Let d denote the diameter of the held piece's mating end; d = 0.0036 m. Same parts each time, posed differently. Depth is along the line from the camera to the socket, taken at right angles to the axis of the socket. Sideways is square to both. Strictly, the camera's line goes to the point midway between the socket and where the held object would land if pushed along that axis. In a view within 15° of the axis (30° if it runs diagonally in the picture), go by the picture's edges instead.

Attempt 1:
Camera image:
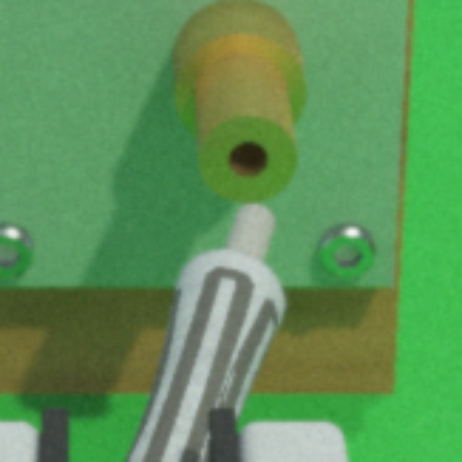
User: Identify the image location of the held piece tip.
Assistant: (255, 221)
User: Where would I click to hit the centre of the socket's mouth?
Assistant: (248, 159)
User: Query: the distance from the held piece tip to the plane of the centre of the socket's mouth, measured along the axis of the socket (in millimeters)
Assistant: 11.1 mm

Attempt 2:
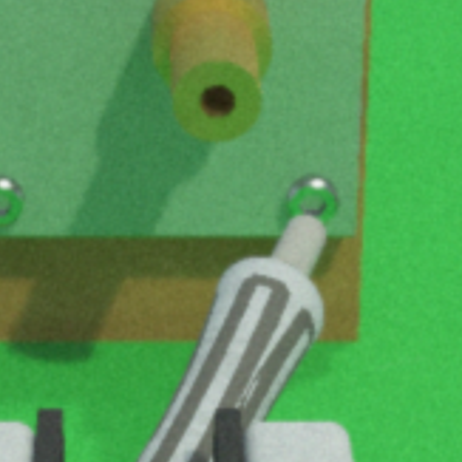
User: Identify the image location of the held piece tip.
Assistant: (307, 232)
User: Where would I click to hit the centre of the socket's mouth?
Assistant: (217, 101)
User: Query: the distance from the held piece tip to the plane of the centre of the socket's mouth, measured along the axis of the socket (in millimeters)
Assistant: 30.3 mm

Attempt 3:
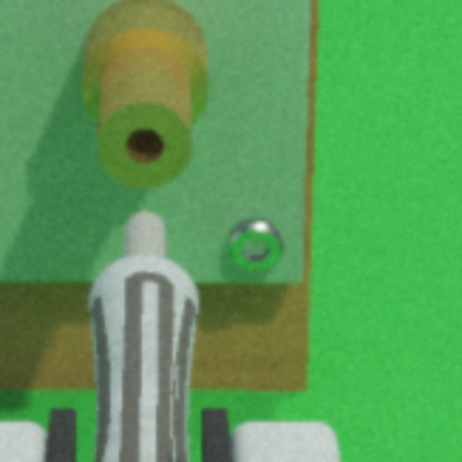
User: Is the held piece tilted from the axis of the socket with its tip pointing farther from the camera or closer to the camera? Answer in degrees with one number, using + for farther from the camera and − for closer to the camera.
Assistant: 0
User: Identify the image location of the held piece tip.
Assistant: (145, 228)
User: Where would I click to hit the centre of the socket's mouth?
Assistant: (144, 145)
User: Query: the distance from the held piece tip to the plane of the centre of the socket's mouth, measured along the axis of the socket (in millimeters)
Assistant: 16.3 mm

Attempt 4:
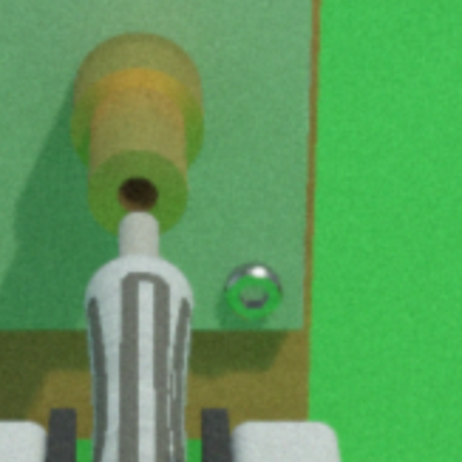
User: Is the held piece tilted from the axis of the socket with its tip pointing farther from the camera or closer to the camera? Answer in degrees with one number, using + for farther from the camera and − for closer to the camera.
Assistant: 0
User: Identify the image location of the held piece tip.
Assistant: (138, 228)
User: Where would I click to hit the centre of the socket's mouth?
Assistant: (137, 195)
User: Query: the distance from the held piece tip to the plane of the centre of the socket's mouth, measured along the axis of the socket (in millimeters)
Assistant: 6.2 mm

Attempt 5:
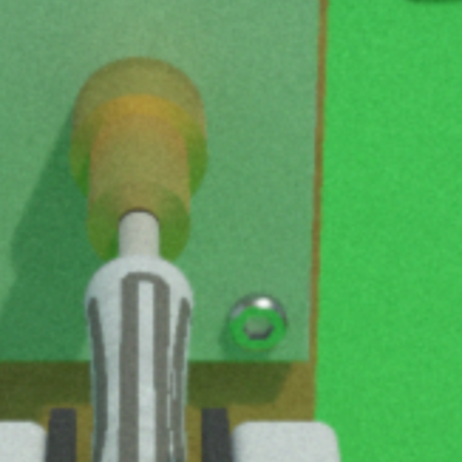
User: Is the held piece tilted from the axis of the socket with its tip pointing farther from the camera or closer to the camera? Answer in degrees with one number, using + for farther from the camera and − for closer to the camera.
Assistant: 0
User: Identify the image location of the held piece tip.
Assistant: (138, 228)
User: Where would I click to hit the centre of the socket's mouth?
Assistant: (138, 227)
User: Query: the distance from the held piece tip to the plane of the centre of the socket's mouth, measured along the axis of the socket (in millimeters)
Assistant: 0.3 mm

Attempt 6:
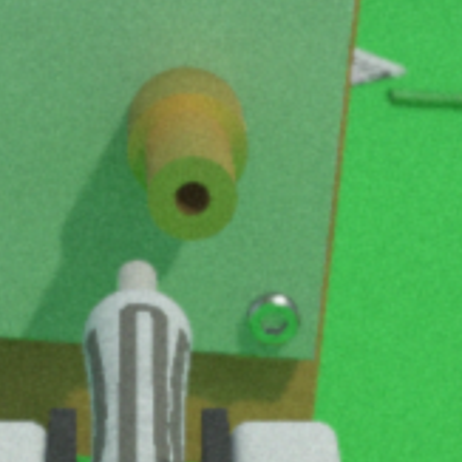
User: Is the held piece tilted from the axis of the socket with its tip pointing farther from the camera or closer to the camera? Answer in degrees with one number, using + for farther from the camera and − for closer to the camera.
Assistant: 2
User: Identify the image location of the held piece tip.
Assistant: (136, 279)
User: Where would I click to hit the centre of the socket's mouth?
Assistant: (192, 198)
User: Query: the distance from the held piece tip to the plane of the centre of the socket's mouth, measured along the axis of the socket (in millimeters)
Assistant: 24.8 mm

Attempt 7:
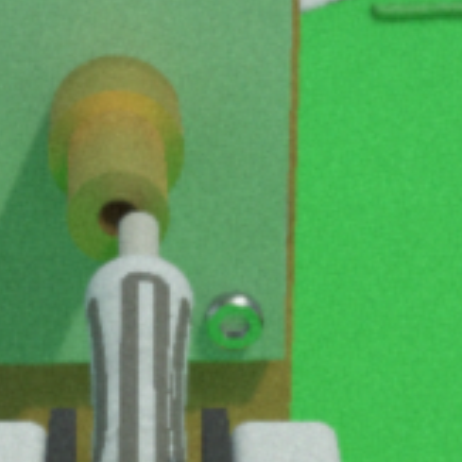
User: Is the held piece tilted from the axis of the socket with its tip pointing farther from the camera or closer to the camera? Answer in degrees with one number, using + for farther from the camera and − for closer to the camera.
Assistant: -2
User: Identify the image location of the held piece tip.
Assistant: (138, 228)
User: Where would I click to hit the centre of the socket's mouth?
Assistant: (118, 218)
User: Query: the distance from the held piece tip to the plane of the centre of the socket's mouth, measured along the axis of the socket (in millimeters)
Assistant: 2.1 mm

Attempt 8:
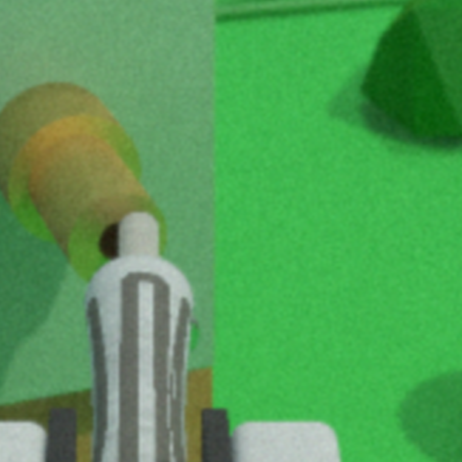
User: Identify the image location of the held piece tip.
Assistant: (138, 228)
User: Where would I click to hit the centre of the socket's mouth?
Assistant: (118, 241)
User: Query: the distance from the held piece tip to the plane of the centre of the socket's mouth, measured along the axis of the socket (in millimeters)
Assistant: 0.7 mm
